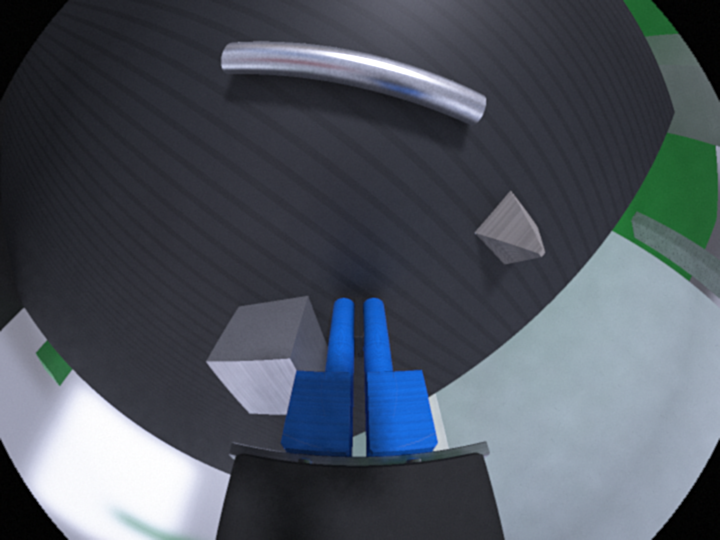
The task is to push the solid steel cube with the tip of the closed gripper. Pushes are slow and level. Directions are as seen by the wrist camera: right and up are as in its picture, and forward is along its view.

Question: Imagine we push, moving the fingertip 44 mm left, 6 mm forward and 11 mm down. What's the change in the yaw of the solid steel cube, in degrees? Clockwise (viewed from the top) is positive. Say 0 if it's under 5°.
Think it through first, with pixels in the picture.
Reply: The push goes from (358, 307) to (292, 322).
In the picture, it goes mostly left.
The center of mass is at (276, 358). Projected to the push's height, it's at (282, 338).
The push's line passes above the center of mass.
Pushing left, above the center of mass, turns it counterclockwise.
Answer: -31
